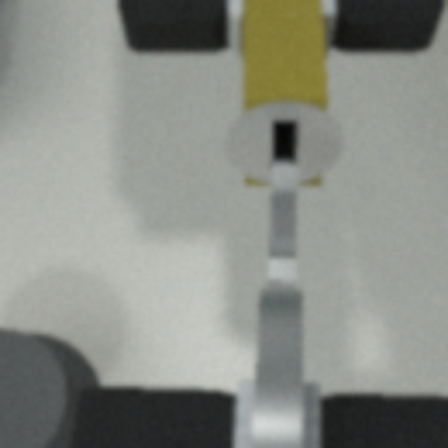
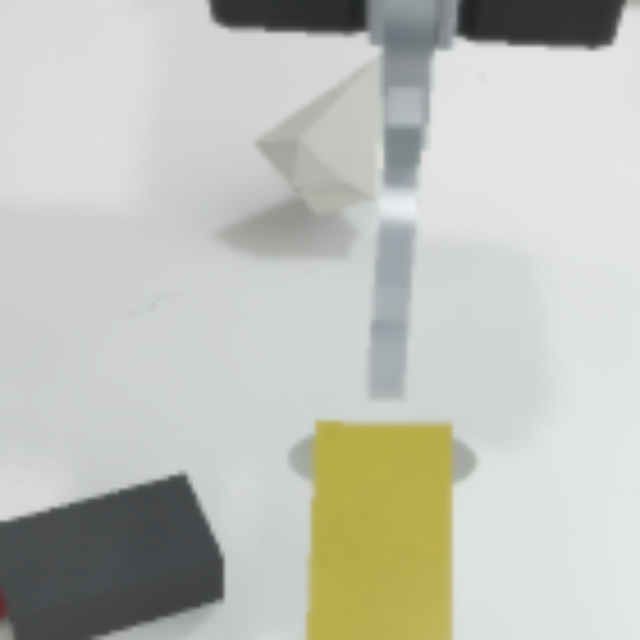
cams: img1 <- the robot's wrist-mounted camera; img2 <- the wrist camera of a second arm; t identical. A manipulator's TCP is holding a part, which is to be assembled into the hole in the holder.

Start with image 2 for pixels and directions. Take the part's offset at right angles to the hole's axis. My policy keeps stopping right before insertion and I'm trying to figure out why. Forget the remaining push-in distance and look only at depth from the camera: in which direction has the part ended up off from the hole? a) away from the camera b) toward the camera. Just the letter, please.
b

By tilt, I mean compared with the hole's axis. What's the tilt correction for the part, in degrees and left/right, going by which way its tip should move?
3° right

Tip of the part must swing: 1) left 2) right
2

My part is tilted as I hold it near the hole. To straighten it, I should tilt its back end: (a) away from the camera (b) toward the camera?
a

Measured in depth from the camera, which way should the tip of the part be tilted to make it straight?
Toward the camera

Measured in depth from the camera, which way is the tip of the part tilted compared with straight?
Away from the camera
